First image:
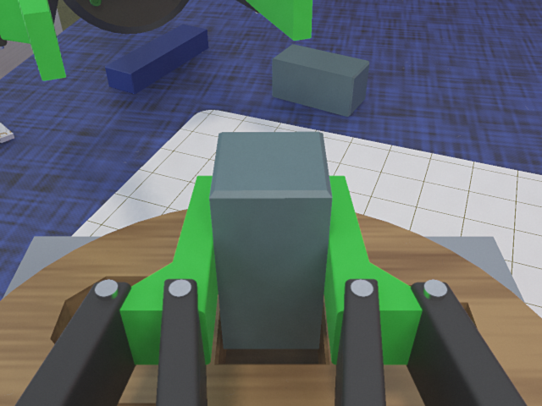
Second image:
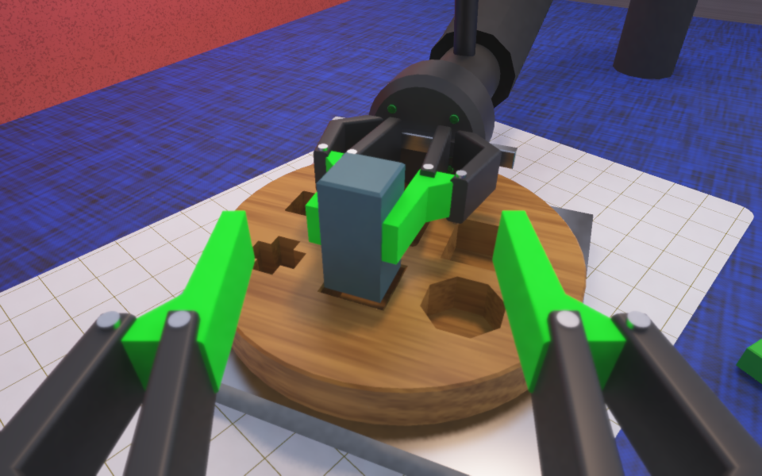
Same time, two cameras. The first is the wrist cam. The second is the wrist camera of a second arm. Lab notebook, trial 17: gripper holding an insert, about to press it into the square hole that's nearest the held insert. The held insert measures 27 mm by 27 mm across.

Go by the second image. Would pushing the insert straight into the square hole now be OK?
Yes. It's lined up and straight, so guide it straight in.
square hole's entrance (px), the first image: (272,318)
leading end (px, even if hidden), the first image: (271,314)
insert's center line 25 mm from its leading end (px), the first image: (271,255)
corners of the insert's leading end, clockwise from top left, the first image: (232,284), (309,283), (314,348), (228,348)
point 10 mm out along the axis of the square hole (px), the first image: (272,297)
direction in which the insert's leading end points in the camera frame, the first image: [0.00, 0.78, 0.63]
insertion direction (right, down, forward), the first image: [0.00, 0.78, 0.63]
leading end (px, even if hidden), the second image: (363,278)
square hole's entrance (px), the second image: (363,278)
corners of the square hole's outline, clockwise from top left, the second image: (347,251), (405,266), (382,308), (320,290)
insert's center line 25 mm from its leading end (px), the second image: (362,235)
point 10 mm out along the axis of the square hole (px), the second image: (363,262)
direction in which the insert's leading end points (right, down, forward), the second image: [0.00, 0.80, 0.61]
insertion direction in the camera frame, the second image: [0.00, 0.80, 0.61]
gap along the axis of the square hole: 1.1 mm
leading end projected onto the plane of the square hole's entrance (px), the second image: (363,279)
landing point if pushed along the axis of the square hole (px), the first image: (271,316)
